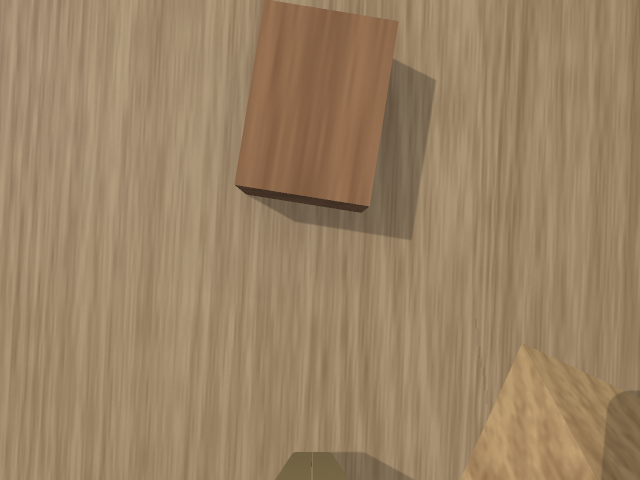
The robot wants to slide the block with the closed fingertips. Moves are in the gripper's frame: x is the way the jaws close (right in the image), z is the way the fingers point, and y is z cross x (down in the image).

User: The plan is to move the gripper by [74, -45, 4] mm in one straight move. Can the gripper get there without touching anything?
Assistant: Yes.

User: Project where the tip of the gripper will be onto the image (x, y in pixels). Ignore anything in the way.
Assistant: [611, 279]

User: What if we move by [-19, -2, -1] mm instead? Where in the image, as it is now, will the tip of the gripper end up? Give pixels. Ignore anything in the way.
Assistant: [236, 453]
